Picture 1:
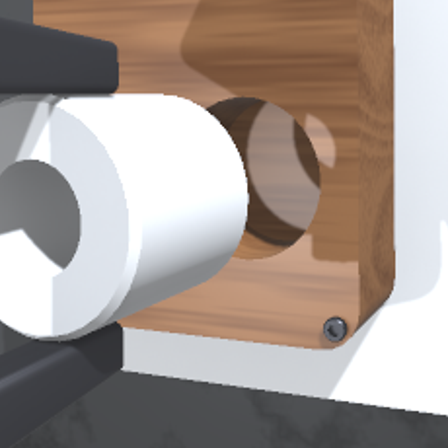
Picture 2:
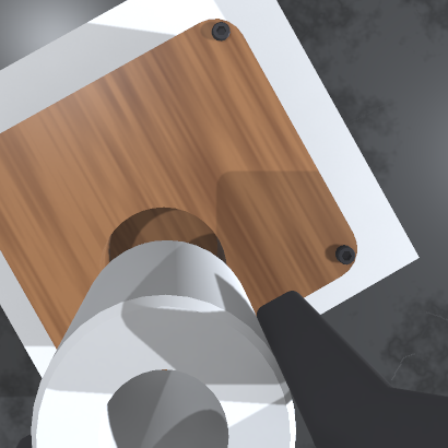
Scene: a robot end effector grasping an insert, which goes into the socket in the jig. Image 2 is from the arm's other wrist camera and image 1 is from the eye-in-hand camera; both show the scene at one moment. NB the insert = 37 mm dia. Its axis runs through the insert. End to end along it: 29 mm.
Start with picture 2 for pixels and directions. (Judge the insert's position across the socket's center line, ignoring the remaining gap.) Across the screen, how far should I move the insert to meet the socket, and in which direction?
1 mm to the left
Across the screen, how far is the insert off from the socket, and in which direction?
1 mm to the right
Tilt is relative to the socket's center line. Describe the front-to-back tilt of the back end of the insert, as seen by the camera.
Leaning toward the camera
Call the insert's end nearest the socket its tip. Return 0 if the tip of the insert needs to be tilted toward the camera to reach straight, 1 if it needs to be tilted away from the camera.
0
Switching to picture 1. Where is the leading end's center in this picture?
[162, 193]
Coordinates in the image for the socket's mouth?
[244, 178]
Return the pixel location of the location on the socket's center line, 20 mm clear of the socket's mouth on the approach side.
[195, 191]
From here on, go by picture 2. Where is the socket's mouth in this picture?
[163, 271]
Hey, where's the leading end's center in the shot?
[166, 327]
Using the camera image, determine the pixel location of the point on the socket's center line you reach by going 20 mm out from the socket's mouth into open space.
[162, 304]
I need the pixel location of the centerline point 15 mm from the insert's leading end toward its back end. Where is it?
[165, 372]
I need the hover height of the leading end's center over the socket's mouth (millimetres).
31
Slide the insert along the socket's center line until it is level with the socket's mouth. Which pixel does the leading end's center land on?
[166, 269]
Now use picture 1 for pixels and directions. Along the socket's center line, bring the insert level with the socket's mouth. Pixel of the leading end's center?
[244, 173]
